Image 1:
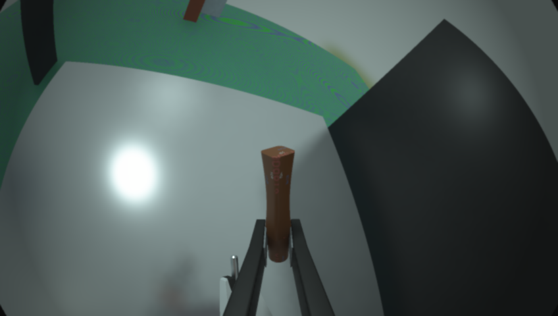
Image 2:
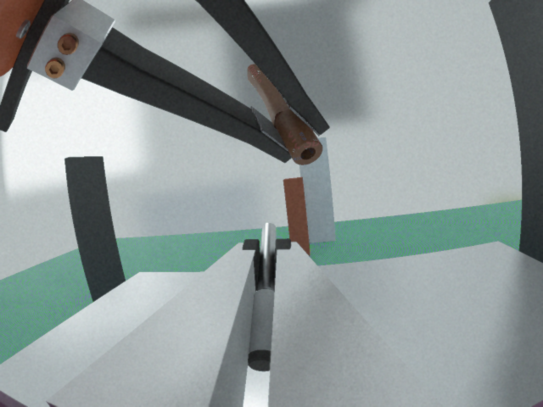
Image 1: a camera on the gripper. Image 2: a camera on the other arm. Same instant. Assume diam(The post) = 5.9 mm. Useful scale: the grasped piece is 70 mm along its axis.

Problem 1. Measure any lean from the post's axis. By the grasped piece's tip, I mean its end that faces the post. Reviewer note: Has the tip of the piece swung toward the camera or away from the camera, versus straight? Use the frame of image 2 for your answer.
The tip has swung 25.4° away from the camera.
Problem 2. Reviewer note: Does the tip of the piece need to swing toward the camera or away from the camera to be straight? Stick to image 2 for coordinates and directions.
The tip needs to swing 25.4° toward the camera.
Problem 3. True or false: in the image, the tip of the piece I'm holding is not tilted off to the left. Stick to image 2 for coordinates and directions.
True
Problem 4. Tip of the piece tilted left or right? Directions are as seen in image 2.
Right
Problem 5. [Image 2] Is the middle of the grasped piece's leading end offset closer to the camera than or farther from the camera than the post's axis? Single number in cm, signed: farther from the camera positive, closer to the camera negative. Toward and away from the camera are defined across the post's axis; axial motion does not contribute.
-2.98
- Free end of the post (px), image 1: (233, 255)
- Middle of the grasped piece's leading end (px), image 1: (278, 255)
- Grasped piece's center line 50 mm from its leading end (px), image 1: (278, 189)
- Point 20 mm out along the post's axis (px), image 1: (231, 229)
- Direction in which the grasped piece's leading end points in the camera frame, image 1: [0.00, 0.93, 0.38]
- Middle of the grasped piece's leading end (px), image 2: (308, 153)
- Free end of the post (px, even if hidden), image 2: (269, 227)
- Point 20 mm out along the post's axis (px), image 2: (270, 203)
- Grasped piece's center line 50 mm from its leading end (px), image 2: (269, 89)
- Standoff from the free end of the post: 0.52 cm
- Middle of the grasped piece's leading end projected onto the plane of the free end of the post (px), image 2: (309, 158)
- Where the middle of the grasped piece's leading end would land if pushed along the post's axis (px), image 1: (278, 262)
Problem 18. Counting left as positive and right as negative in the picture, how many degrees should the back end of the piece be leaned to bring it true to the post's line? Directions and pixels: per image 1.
-2.7°
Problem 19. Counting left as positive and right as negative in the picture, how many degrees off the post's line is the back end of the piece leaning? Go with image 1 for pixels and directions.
2.7°
